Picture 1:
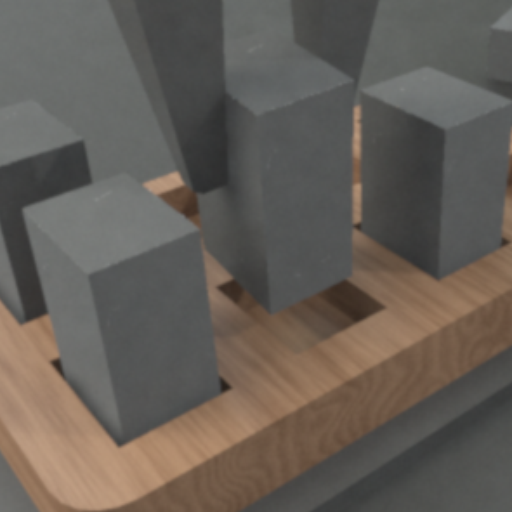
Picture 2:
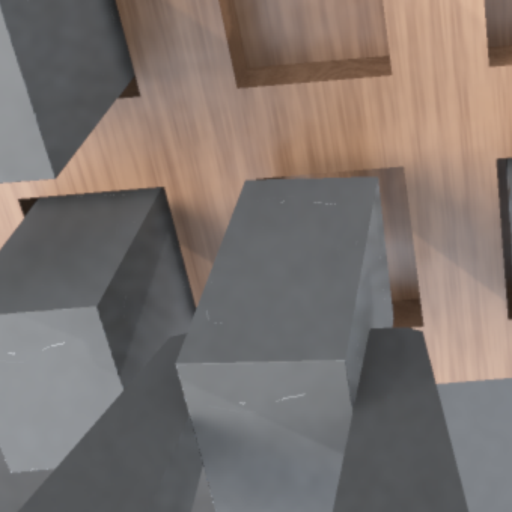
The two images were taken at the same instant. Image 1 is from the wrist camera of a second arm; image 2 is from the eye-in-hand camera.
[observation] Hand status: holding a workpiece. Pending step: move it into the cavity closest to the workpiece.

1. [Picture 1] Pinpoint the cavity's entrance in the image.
(299, 297)

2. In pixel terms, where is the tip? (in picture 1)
(276, 262)

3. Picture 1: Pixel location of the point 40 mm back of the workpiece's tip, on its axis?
(266, 99)

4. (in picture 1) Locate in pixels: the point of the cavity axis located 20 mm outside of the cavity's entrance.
(294, 219)

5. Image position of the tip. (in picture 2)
(322, 252)

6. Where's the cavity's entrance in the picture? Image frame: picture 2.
(343, 256)

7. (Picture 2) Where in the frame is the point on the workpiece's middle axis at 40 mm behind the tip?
(285, 411)

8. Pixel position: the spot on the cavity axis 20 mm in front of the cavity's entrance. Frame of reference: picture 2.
(333, 314)

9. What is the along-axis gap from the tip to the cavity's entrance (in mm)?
8 mm

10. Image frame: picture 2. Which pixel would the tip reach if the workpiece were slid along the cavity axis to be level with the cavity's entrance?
(327, 231)

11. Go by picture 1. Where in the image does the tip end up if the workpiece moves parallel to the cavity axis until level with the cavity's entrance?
(278, 290)

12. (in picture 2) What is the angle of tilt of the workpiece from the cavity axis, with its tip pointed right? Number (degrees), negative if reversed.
1

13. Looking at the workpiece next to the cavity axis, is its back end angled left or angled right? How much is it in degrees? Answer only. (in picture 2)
left, 1°

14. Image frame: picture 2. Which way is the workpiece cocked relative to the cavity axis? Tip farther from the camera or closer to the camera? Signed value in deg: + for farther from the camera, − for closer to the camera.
-5

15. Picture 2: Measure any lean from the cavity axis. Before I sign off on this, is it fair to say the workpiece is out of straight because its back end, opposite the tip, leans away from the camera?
Yes

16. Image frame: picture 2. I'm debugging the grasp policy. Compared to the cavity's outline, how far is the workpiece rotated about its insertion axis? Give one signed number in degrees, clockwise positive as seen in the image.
2°

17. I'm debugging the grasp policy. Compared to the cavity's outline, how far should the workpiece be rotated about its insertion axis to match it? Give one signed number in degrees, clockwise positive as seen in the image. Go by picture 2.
-2°

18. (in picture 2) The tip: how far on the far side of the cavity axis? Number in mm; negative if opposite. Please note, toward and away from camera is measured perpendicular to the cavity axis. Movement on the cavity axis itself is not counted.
-4
